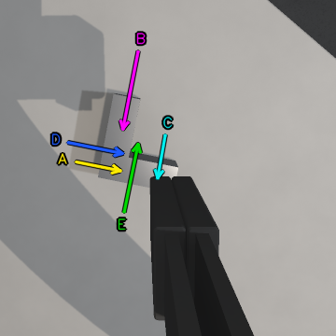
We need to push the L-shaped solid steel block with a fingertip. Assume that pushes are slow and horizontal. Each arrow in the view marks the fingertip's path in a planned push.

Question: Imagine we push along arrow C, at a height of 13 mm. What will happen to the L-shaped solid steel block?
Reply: It slides, and turns clockwise by about 30° (seen from above).
